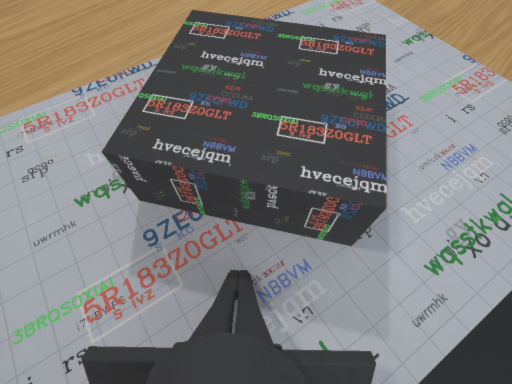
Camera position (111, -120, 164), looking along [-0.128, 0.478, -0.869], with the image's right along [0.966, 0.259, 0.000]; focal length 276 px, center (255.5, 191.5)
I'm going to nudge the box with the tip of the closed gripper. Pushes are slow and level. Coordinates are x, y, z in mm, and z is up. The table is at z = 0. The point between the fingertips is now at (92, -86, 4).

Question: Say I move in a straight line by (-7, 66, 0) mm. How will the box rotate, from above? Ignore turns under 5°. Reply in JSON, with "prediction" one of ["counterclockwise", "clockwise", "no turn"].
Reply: {"prediction": "no turn"}

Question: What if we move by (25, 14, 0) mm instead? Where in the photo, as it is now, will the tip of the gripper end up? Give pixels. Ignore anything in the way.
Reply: (286, 261)
